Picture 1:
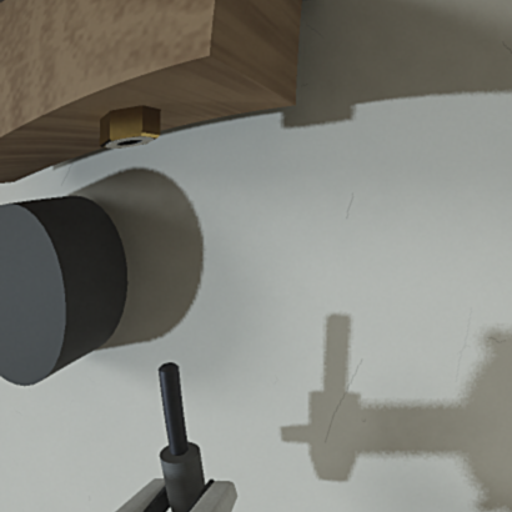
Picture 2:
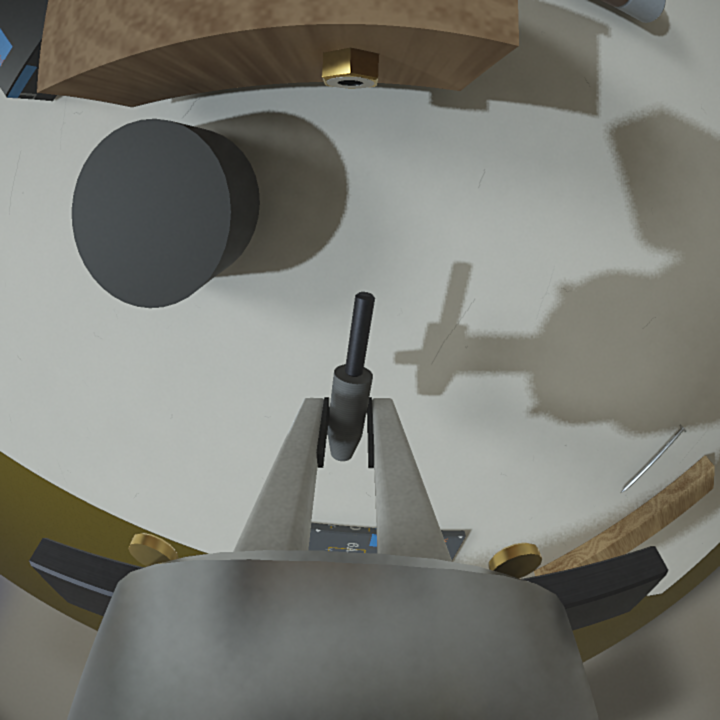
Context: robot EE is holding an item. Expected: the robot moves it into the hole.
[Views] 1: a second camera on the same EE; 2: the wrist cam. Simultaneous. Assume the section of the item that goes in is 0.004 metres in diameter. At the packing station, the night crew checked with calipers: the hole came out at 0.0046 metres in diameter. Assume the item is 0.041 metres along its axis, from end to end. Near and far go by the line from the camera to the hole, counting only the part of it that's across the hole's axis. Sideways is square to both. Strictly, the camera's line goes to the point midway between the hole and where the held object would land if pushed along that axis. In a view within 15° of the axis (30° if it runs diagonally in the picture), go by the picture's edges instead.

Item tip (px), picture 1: [168, 364]
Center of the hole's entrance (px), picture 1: [129, 142]
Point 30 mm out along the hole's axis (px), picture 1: [141, 310]
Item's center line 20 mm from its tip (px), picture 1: [181, 460]
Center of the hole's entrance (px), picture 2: [350, 82]
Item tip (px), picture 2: [365, 293]
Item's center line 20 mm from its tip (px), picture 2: [352, 381]
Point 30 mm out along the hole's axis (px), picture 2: [345, 240]
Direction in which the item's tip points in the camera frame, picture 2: [0.14, -0.88, -0.46]
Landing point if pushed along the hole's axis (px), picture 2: [373, 83]
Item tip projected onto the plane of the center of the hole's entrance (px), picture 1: [148, 137]

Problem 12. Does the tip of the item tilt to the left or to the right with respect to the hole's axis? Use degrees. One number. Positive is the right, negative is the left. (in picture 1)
4.7

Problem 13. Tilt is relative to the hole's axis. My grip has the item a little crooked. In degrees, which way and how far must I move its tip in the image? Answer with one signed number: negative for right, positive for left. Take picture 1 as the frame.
4.7°

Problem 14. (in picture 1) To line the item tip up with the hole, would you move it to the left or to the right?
Left

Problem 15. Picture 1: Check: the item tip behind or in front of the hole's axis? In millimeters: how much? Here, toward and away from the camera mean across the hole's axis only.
2.5 mm in front

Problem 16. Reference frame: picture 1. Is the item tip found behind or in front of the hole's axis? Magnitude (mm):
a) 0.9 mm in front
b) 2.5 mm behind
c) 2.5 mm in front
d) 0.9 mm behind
c

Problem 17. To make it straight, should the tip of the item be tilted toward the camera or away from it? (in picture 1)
The tip should be tilted 3.7° away from the camera.

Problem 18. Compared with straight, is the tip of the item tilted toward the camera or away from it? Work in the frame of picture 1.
The tip is tilted 3.7° toward the camera.
